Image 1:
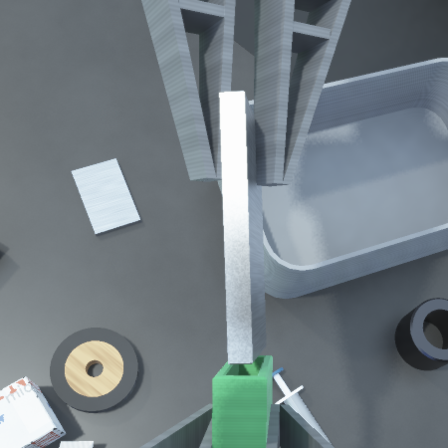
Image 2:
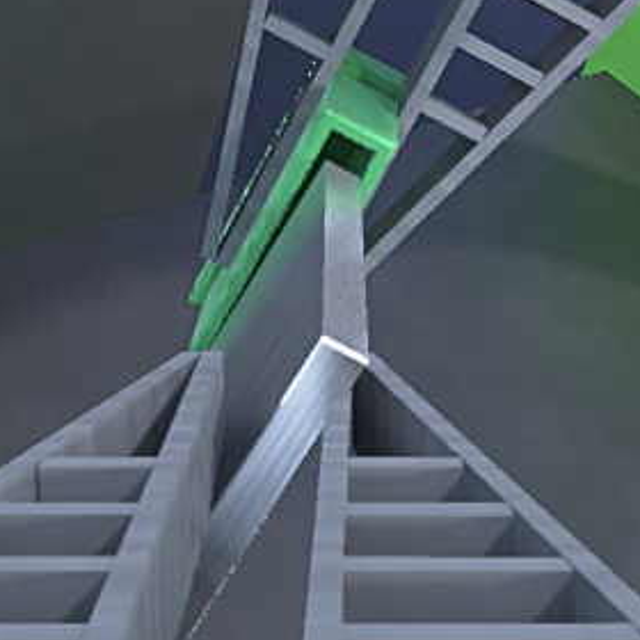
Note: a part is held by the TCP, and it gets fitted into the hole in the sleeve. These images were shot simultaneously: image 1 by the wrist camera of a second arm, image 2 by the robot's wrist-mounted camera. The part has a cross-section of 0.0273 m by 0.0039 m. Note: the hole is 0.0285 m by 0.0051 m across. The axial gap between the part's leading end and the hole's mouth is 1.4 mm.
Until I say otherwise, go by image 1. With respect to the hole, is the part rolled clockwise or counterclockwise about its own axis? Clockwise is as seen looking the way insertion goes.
clockwise
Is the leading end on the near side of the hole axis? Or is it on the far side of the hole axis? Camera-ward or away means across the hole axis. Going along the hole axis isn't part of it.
far side
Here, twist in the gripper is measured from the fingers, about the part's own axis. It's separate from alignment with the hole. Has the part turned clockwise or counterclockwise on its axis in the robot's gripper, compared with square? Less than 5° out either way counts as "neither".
clockwise
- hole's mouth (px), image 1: (246, 364)
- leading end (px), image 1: (249, 354)
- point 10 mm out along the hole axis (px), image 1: (247, 307)
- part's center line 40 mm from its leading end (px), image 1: (242, 130)
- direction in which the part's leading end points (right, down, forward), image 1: [0.03, 1.00, 0.02]
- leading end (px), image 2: (275, 278)
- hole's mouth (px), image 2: (288, 258)
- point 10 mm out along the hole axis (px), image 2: (280, 294)
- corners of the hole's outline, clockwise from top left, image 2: (331, 129), (375, 153), (246, 380), (204, 359)
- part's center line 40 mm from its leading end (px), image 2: (254, 473)
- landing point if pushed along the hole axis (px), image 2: (276, 272)
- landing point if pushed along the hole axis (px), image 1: (249, 363)
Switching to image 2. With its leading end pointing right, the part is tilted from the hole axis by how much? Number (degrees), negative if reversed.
-2
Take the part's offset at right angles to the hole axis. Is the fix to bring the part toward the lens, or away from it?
Toward the lens, 1.9 mm.
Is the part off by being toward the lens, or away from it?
Away from the lens, 1.9 mm.
